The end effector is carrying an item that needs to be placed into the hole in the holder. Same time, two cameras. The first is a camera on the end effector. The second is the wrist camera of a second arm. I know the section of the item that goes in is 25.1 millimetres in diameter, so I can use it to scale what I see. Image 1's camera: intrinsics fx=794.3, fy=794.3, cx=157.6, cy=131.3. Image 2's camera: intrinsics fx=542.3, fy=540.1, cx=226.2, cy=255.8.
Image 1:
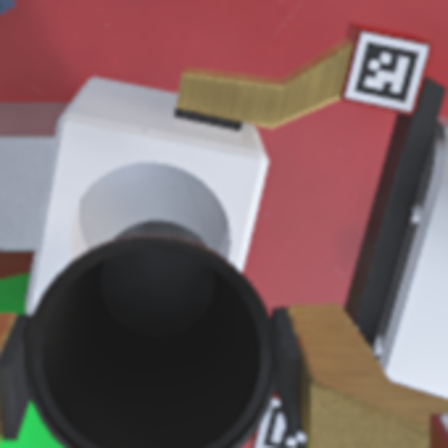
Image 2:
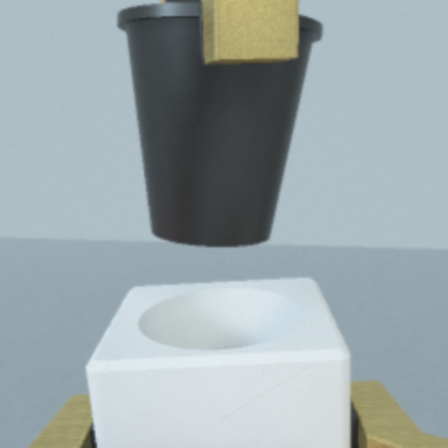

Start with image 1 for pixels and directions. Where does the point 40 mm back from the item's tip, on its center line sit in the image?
[151, 358]
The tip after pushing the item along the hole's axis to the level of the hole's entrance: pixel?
[161, 245]
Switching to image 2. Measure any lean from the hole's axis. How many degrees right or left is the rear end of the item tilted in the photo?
6° right.
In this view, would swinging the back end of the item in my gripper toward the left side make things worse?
No
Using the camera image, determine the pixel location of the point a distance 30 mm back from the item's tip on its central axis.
[217, 85]
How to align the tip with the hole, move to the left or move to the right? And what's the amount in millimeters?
Right, 0.8 mm
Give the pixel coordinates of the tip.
[211, 232]
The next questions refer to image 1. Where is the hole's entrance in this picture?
[149, 240]
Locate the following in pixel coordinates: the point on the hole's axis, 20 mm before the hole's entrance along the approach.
[145, 275]
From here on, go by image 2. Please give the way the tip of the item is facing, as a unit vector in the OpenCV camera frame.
[-0.05, 0.97, 0.26]
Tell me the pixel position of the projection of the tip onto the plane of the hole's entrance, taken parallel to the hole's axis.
[217, 319]
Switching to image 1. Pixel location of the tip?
[157, 280]
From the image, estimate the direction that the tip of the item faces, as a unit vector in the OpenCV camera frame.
[0.02, -0.11, 0.99]
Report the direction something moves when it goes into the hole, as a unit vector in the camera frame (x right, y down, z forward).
[0.04, -0.22, 0.97]
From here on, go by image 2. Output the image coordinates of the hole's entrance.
[220, 314]
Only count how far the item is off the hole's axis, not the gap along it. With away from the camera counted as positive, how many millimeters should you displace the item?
2.7 mm
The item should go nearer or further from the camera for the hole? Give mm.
Further, 2.7 mm.
